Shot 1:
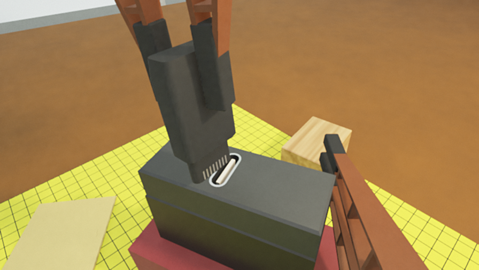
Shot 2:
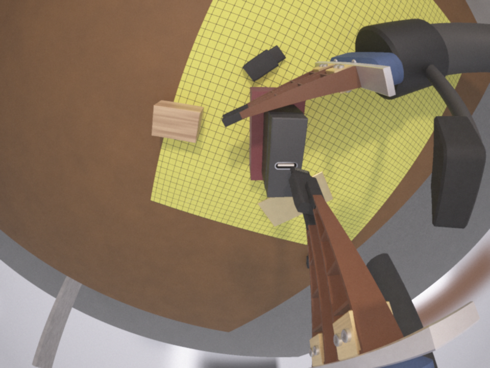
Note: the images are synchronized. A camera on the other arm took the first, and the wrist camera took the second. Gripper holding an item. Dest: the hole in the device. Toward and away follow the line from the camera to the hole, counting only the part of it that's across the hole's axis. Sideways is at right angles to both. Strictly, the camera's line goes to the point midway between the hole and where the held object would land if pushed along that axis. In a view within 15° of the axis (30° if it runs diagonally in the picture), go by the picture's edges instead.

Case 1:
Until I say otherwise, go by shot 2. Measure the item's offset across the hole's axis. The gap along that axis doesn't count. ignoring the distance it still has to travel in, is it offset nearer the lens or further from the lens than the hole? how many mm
further from the lens, 4 mm

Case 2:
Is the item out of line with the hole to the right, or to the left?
right

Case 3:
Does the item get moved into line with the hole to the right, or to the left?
left

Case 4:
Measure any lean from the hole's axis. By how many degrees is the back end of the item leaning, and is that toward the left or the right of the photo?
4°, toward the left.

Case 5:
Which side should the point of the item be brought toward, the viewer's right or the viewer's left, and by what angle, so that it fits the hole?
The viewer's left, 4°

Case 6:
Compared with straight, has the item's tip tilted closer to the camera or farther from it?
Closer to the camera.

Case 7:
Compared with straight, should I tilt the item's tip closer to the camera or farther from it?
Farther from the camera.

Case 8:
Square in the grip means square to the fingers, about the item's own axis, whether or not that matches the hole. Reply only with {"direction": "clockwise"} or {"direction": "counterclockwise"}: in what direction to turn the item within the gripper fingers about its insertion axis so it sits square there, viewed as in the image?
{"direction": "counterclockwise"}

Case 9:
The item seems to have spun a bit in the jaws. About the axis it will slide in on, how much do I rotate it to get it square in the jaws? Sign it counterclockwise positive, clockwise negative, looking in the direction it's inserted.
17°

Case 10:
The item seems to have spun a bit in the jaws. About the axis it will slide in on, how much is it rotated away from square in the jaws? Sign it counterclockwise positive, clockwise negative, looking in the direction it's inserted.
-17°

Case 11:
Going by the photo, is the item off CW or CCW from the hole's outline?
It's off 17° CW.
